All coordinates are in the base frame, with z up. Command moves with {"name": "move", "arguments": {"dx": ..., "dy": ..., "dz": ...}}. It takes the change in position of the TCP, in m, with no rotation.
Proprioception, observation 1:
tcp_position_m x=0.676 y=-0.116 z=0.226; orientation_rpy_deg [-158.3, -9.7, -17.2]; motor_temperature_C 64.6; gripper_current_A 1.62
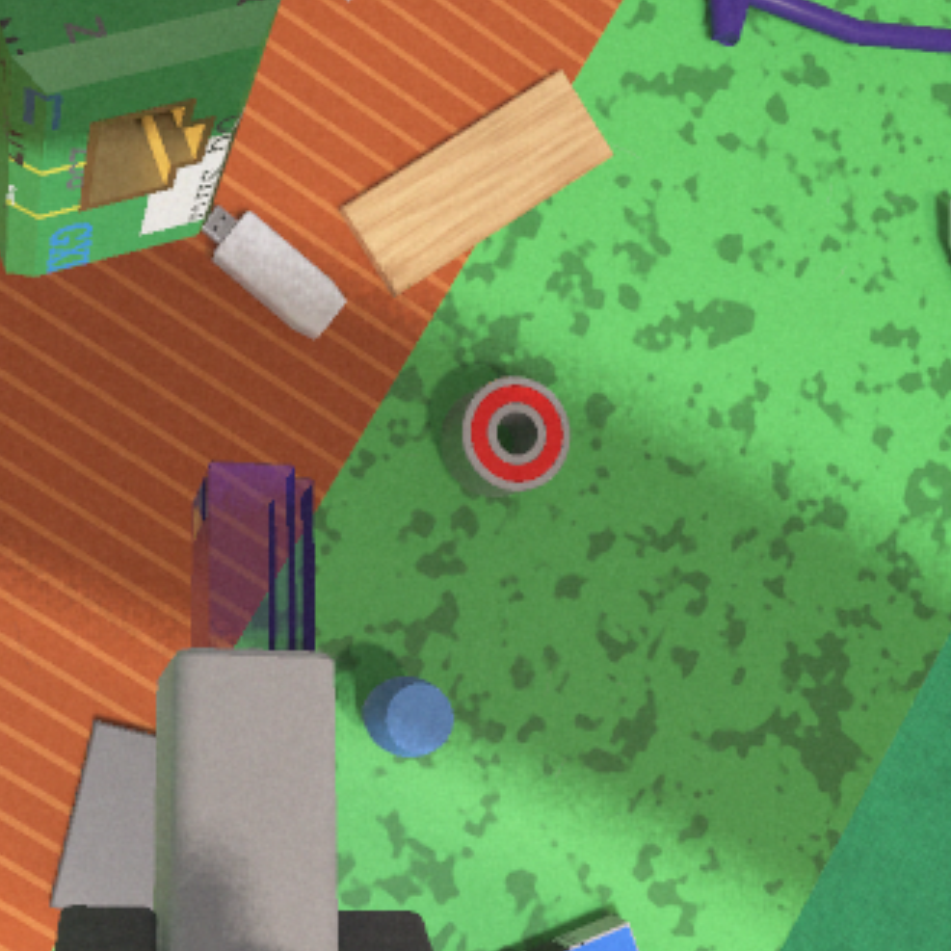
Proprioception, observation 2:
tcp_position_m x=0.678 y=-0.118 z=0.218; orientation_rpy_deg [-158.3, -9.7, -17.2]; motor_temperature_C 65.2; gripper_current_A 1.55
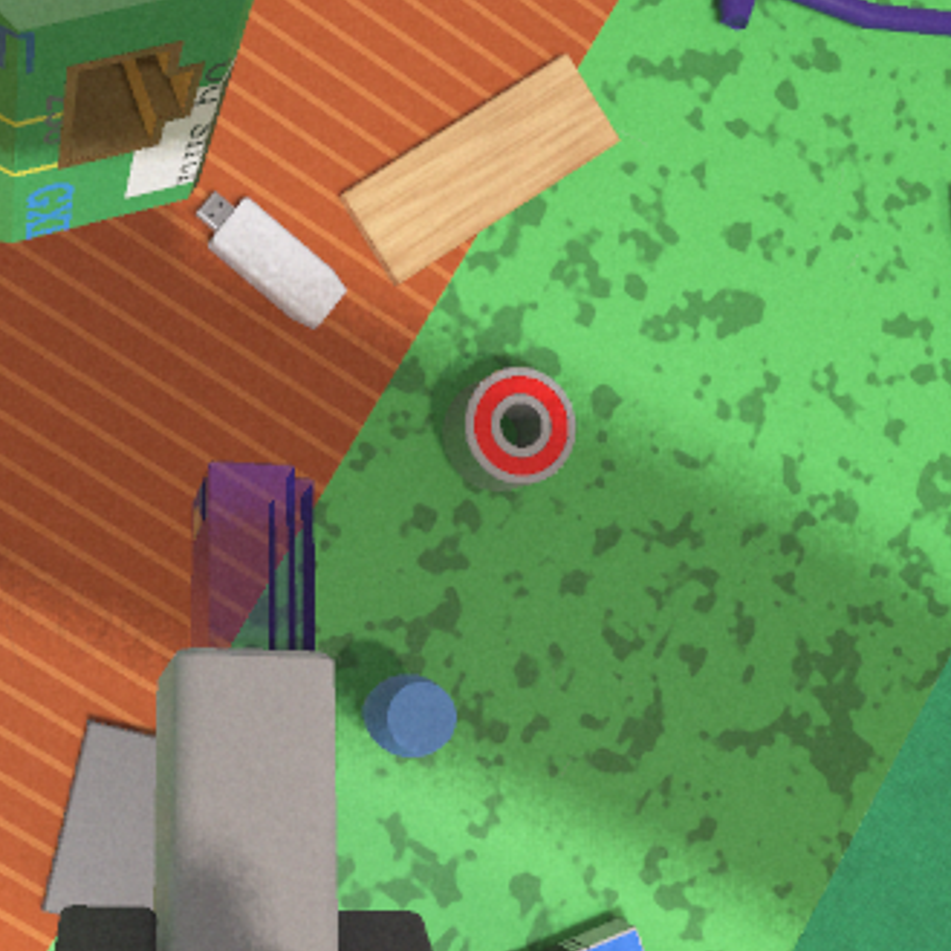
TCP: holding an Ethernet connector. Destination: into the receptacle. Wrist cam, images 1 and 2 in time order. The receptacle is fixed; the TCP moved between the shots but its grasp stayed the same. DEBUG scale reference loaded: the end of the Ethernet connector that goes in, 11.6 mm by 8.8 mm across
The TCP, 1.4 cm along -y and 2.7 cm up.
{"name": "move", "arguments": {"dx": 0.000, "dy": -0.014, "dz": 0.027}}
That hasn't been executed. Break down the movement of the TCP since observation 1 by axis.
x=0.002 y=-0.002 z=-0.008
